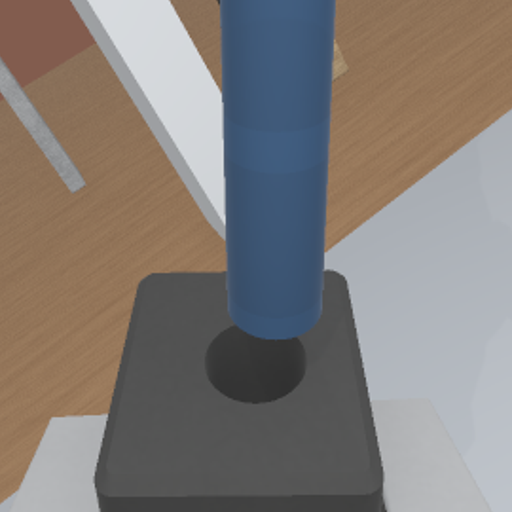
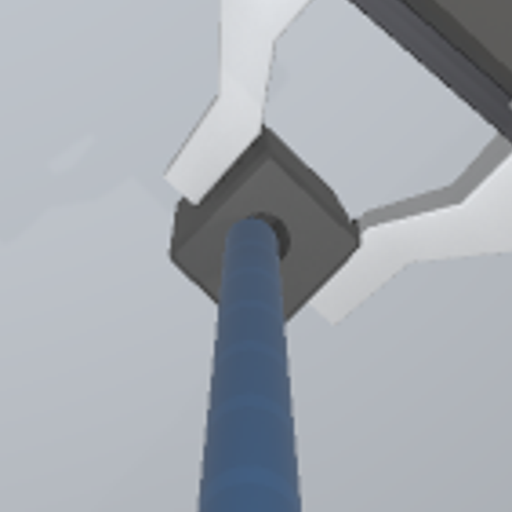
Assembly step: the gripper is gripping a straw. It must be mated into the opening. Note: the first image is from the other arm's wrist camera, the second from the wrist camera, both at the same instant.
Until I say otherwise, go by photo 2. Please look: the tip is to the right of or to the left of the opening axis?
Left

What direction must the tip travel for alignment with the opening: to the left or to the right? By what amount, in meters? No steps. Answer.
0.0019 m right

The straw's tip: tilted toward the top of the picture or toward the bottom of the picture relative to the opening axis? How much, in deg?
0.2 deg up

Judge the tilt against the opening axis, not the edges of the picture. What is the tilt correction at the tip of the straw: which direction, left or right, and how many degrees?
Left, 2.0°

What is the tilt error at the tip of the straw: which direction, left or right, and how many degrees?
Right, 2.0°

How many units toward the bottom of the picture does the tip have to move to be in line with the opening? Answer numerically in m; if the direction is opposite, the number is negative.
0.0006
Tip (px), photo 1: (274, 304)
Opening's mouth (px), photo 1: (255, 359)
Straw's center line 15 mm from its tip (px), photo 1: (276, 153)
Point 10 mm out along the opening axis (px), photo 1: (252, 271)
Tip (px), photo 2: (251, 244)
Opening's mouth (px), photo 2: (261, 241)
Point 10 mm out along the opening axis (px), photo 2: (264, 254)
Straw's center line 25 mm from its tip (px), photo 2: (251, 283)
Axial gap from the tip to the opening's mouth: 0.0056 m
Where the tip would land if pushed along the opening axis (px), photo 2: (250, 237)
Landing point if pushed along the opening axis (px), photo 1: (275, 351)

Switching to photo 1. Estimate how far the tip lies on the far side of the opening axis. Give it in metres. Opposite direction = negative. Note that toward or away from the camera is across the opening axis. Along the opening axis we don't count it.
0.0009
